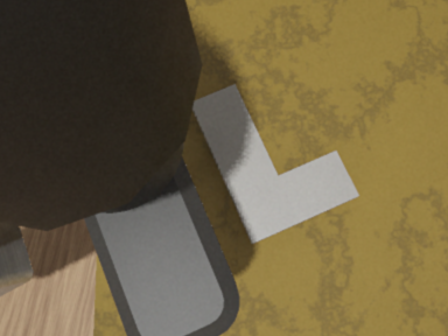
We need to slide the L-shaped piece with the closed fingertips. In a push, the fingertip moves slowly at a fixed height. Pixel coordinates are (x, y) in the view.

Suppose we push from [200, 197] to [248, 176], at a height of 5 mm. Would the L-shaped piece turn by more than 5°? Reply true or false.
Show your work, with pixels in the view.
In the view, it goes mostly right.
The center of mass is at [264, 169].
The push's line passes through the center of mass.
Pushing right, through the center of mass, slides it with almost no turn.
Answer: false
